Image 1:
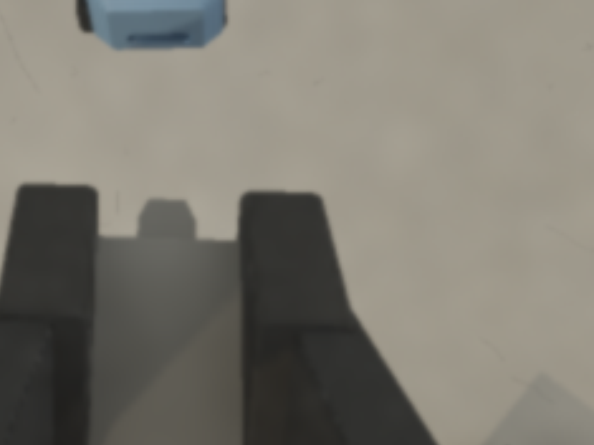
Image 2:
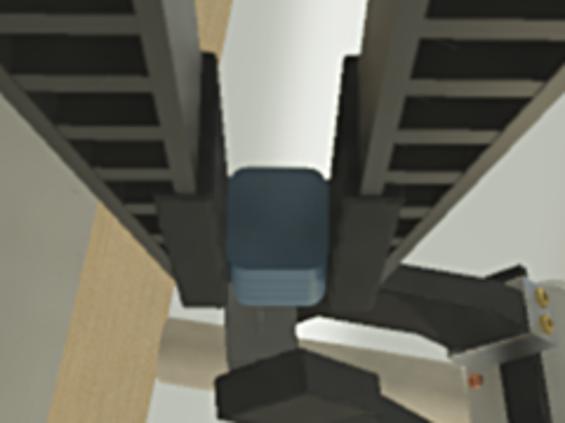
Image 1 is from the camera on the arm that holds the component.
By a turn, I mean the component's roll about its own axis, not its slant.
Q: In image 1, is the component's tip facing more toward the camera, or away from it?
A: away
